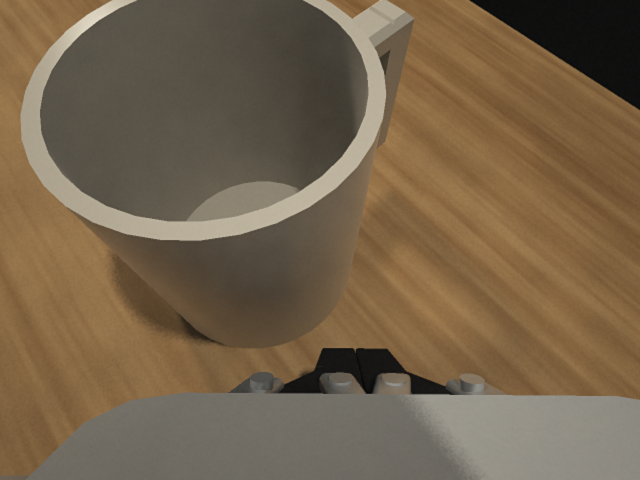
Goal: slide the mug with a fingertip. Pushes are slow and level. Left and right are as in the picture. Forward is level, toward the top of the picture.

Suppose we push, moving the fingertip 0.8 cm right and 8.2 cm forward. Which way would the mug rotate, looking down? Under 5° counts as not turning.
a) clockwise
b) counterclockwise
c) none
b

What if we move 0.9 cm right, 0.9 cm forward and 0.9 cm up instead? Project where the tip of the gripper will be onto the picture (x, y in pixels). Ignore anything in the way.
(394, 343)

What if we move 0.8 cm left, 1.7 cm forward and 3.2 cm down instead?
(321, 346)
